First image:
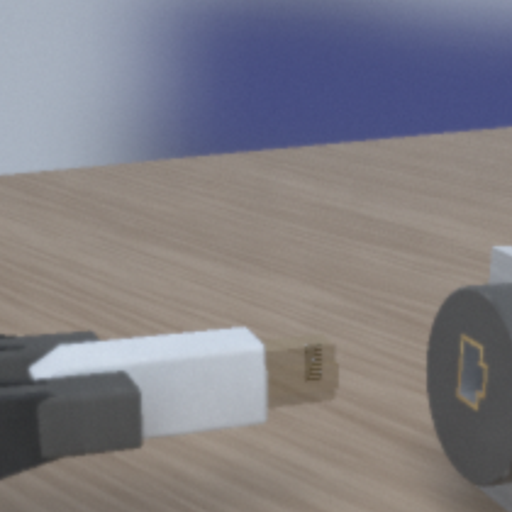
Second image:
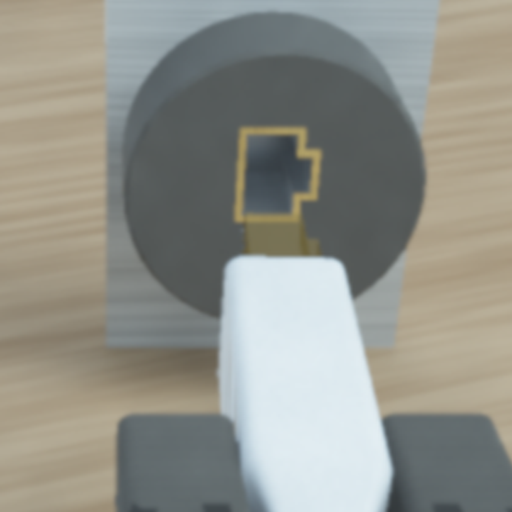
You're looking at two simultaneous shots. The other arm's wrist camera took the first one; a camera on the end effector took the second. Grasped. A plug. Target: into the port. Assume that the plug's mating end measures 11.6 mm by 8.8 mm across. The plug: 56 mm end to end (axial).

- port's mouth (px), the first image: (469, 372)
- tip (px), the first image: (329, 366)
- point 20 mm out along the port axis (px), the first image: (383, 382)
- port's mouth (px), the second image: (269, 175)
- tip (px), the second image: (269, 256)
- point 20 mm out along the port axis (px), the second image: (286, 240)
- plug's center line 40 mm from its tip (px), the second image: (299, 458)
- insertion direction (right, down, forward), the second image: [0.01, -0.54, 0.84]
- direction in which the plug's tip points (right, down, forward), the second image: [0.04, -0.56, 0.83]
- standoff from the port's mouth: 30 mm
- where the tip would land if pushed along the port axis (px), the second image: (245, 154)
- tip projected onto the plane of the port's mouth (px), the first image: (463, 352)
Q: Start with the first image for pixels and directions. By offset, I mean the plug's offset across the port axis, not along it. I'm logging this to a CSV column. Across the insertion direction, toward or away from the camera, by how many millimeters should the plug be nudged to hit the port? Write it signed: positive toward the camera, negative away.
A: 2
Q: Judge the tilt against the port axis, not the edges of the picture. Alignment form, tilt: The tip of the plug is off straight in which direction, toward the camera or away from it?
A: The tip is off straight by 2° toward the camera.
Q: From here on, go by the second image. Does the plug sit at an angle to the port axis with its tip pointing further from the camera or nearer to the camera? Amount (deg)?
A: nearer, 1°
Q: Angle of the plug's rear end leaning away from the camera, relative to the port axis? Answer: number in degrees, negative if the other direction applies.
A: 1
